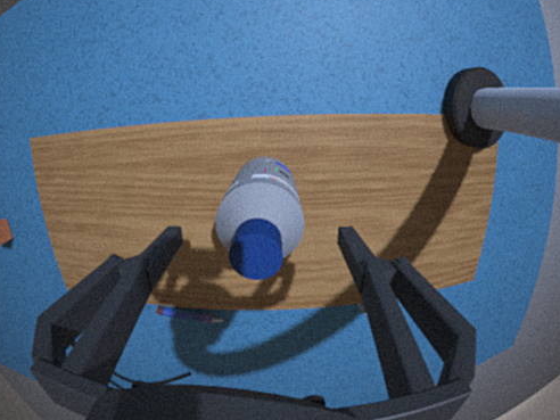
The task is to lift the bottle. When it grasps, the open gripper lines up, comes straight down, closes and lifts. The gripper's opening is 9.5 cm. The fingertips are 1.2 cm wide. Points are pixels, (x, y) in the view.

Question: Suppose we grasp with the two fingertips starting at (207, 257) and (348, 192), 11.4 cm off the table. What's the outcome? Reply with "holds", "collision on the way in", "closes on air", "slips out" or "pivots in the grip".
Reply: holds
